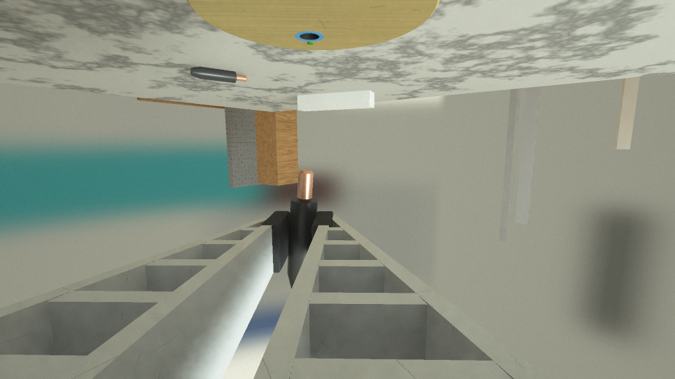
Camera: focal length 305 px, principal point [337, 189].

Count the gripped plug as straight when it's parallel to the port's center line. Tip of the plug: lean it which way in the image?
Left
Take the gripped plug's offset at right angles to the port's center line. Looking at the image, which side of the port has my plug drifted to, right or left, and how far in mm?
Left, 2 mm
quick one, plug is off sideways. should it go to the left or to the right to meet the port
to the right
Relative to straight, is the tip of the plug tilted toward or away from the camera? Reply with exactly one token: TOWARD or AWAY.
TOWARD
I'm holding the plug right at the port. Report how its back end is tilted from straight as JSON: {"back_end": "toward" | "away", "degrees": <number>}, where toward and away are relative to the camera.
{"back_end": "away", "degrees": 5}
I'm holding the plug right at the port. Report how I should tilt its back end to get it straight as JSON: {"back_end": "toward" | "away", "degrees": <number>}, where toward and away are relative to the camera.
{"back_end": "toward", "degrees": 5}
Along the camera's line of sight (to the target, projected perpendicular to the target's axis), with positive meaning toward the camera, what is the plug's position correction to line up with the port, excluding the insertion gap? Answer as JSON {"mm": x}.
{"mm": 7}
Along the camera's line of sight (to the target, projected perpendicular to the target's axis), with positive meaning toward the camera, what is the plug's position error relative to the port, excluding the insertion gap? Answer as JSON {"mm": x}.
{"mm": -7}
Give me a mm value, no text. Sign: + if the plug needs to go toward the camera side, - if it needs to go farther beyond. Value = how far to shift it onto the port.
7
